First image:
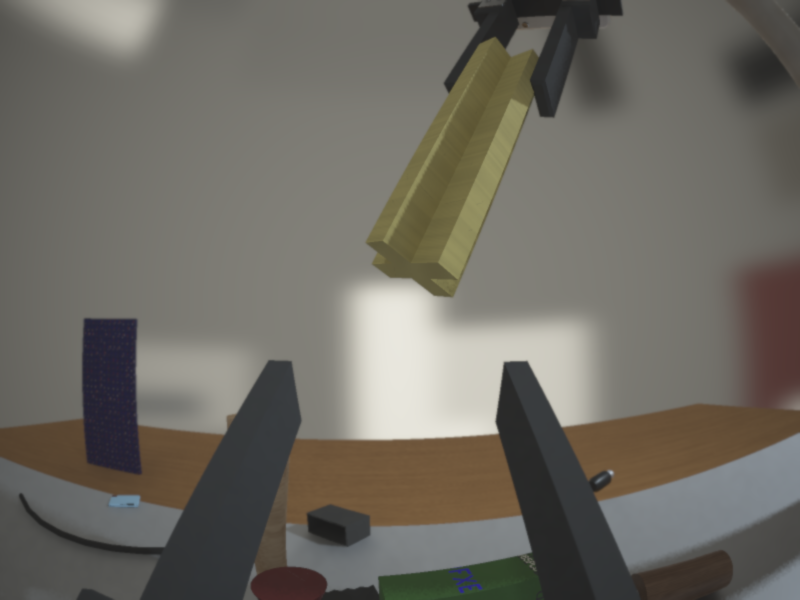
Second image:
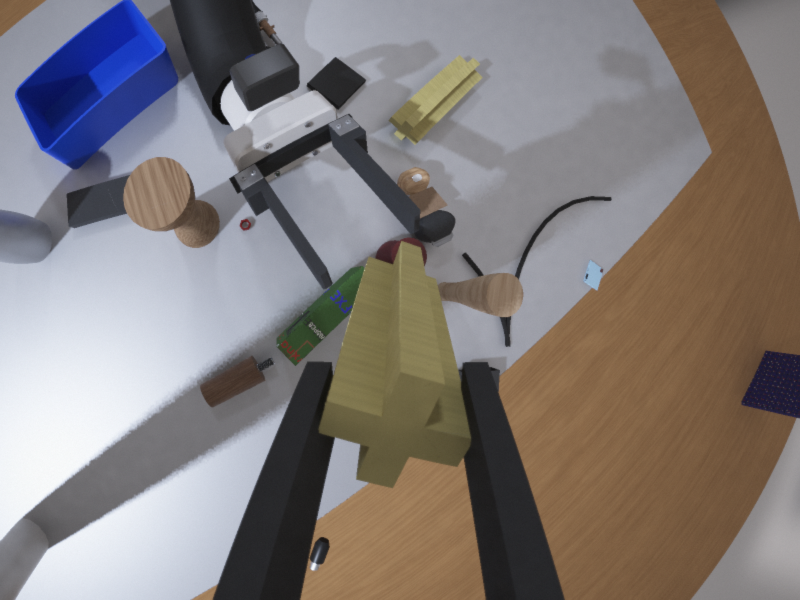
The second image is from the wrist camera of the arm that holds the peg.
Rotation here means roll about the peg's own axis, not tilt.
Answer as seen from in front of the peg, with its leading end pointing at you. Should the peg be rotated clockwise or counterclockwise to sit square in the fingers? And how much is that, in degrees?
Clockwise, 19.3°

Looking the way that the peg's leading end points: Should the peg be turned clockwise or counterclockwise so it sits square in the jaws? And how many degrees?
Counterclockwise, 19.3°

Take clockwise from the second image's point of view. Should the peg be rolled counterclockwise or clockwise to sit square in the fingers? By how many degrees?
Counterclockwise, 19.3°

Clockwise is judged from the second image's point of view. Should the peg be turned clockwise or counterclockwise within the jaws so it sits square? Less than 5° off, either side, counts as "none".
Counterclockwise
